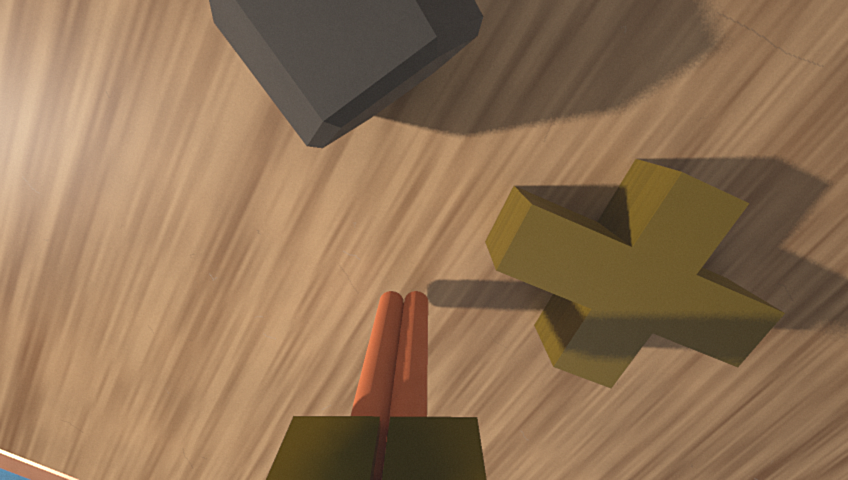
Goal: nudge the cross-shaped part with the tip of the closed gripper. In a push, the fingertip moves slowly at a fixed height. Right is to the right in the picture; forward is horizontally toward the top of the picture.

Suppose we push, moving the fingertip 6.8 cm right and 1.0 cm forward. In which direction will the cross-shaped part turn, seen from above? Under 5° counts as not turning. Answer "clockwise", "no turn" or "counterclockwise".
no turn

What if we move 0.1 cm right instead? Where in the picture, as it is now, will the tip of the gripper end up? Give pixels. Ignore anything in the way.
(407, 304)

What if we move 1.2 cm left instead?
(372, 304)

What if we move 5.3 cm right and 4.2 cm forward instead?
(558, 195)
